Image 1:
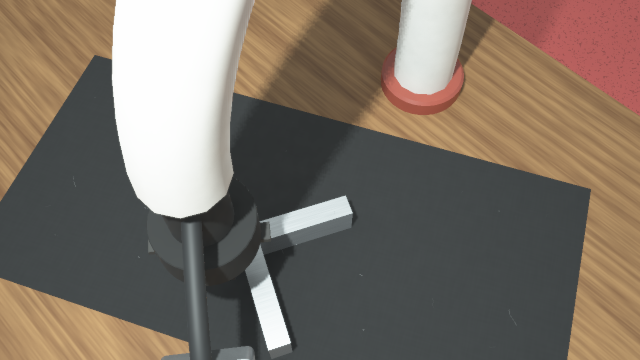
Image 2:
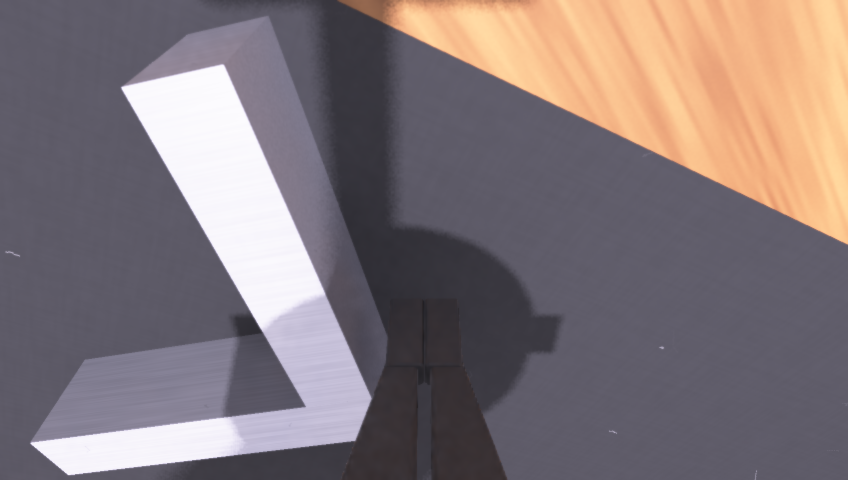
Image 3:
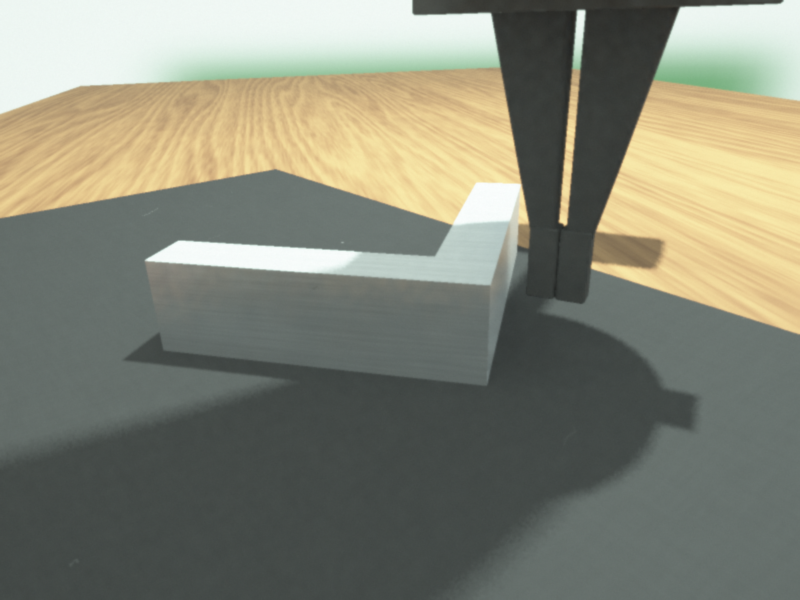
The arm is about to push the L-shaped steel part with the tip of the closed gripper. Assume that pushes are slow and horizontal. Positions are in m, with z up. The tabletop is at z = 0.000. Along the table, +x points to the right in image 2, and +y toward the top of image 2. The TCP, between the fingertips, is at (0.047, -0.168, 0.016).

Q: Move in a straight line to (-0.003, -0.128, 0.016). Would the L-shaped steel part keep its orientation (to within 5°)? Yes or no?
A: No

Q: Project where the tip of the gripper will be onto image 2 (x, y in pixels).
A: (221, 192)

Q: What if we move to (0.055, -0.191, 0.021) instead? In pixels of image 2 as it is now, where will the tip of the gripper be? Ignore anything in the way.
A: (451, 373)
